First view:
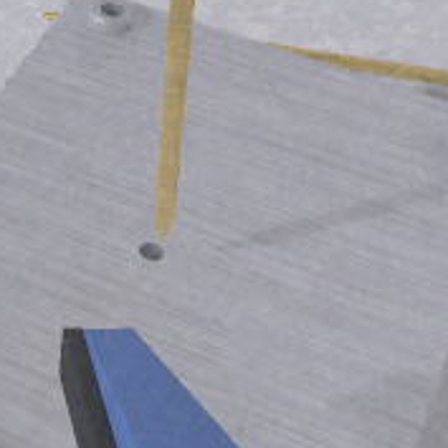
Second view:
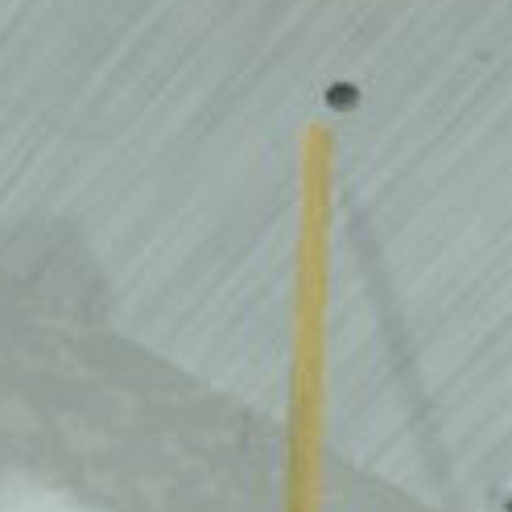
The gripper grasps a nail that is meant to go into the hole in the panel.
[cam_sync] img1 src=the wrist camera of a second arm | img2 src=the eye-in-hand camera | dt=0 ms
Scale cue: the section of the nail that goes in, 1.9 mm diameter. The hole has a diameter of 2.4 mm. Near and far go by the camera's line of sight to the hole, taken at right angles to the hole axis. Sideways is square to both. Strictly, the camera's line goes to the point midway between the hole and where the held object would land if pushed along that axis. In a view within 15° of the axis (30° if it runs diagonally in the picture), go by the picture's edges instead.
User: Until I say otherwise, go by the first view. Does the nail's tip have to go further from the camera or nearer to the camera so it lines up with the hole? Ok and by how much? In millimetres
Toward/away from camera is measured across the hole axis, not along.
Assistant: further, 2 mm
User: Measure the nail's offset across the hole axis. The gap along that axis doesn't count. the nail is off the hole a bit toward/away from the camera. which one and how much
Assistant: toward, 2 mm
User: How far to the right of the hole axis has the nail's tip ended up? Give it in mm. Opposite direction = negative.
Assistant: 1
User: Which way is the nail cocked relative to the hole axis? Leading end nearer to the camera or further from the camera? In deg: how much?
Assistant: further, 5°
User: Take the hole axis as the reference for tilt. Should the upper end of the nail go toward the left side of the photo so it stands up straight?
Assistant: No
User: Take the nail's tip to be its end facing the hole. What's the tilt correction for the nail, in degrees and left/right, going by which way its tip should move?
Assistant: 10° left
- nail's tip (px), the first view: (162, 239)
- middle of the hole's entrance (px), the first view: (151, 251)
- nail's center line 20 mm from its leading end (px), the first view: (176, 64)
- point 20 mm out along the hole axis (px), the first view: (210, 76)
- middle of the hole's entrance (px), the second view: (343, 97)
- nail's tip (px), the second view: (316, 120)
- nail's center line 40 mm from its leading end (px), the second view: (304, 427)
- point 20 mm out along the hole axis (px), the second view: (341, 282)
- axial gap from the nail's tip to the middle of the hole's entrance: 3 mm
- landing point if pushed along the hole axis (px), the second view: (317, 93)
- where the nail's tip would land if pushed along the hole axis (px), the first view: (153, 264)
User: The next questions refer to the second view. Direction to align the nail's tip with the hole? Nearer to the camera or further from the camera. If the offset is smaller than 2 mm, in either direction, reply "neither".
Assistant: neither
